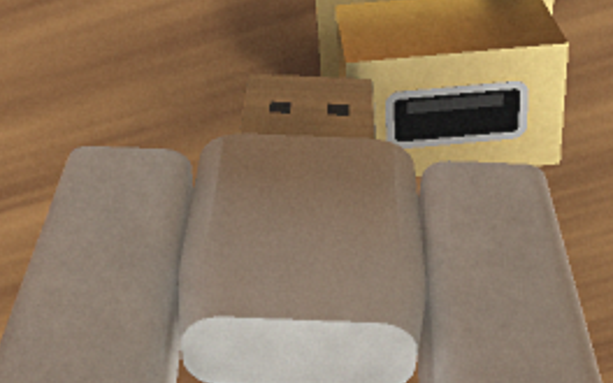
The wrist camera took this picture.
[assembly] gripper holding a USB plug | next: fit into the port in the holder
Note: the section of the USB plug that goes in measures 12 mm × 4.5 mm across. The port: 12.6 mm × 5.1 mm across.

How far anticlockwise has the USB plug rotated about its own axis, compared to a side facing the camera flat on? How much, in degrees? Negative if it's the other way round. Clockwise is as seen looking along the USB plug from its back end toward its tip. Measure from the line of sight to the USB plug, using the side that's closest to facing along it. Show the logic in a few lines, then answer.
Across its tip, its midline runs from (247, 92) to (371, 97)
Square to the camera, that would run from (247, 92) to (371, 97)
So it's rolled about 0°
Answer: 0
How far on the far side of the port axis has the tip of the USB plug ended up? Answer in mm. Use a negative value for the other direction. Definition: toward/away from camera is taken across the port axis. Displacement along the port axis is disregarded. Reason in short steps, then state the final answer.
Tip at (309, 94), port at (456, 115)
Gap along the axis ≈ 0.7 mm
Pushed straight in, it lands at (309, 91)
Its miss has a component of 57.4 px nearer to the camera
Scale that way ≈ 8.68 px/mm
Offset = 57.4 / 8.68 = 6.6 mm
Answer: -6.6
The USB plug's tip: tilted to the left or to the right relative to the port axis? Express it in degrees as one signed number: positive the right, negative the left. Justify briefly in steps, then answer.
Tip at (309, 94)
30 mm back along its center line: (300, 321)
If it were straight, that would be at (333, 302)
The difference has a component of 37.8 px to the left
At about 13.73 px/mm, that's 37.8 / 13.73 = 2.8 mm
Its back end leans asin(2.8 / 30) = 5° that way, so its tip points to the right
Answer: +5
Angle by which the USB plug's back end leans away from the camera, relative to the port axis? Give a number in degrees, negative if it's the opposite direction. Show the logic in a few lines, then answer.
If it were straight, the USB plug would be seen about 30° from end-on
It's seen about 33° from end-on
Its back end leans 33 - 30 = 3° further from the camera, so its tip points nearer to the camera
Answer: +3
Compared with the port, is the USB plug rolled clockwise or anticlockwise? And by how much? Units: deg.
Clockwise, 6 degrees
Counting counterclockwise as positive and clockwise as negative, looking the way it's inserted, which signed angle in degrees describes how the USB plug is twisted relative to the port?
-6°
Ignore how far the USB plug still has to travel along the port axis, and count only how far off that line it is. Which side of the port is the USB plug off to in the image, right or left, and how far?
Left, 13.5 mm
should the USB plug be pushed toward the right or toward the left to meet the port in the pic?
toward the right
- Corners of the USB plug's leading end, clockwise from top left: (247, 72), (373, 77), (370, 116), (247, 111)
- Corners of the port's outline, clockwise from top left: (393, 99), (520, 87), (518, 131), (394, 142)
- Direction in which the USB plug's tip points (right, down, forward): [0.02, -0.58, 0.81]
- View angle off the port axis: 33 degrees
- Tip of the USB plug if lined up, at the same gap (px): (458, 119)
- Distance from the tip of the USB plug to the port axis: 15.1 mm
